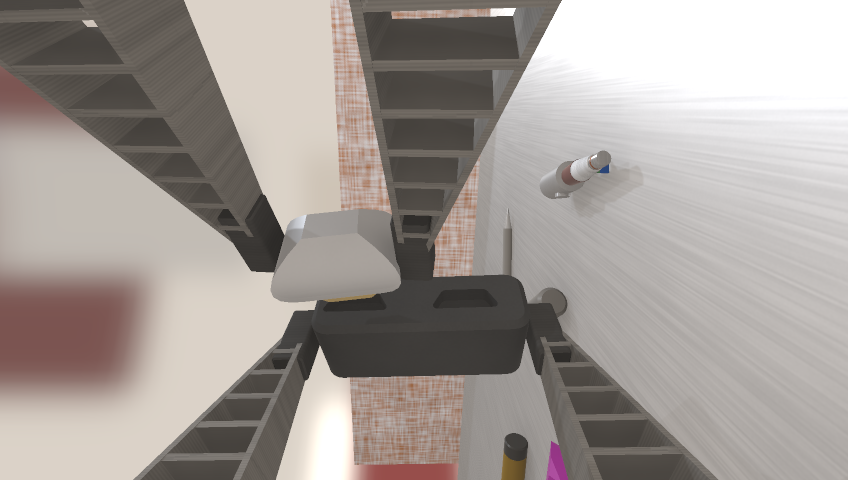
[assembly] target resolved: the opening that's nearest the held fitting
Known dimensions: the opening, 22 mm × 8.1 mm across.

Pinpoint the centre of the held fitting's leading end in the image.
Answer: (350, 294)
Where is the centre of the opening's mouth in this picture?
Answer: (355, 301)
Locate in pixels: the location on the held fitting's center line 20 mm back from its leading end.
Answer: (338, 250)
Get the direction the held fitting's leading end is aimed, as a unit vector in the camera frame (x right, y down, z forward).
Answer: [0.06, 0.75, 0.66]
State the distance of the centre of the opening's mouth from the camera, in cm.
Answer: 13.5 cm
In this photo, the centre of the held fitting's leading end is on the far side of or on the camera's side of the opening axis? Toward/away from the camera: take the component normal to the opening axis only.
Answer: Camera's side
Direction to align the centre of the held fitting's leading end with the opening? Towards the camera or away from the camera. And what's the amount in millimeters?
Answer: 1 mm away
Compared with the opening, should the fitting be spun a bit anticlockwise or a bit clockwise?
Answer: clockwise
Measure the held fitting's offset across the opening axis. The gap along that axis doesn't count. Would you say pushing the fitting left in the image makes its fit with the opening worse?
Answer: Yes
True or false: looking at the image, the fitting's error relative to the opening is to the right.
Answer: False
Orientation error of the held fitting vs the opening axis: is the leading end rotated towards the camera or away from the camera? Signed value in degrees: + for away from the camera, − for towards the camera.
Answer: 0
